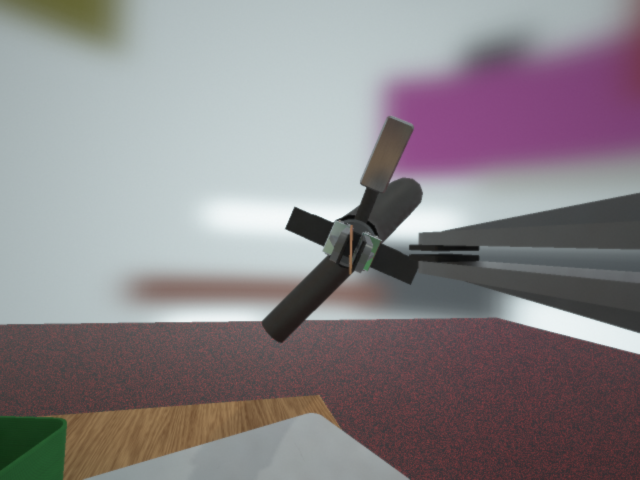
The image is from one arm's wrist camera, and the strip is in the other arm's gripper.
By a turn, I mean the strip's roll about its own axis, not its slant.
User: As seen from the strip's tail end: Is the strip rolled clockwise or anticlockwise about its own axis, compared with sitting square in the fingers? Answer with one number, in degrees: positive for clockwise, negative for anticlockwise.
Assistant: 23

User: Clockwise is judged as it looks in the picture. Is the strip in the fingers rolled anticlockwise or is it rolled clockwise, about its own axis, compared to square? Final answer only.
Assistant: Anticlockwise

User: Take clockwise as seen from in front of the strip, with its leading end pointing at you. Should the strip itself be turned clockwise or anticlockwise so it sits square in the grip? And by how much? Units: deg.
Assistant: 23° clockwise

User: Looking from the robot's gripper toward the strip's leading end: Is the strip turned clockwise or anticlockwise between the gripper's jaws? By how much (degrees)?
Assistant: 23° clockwise
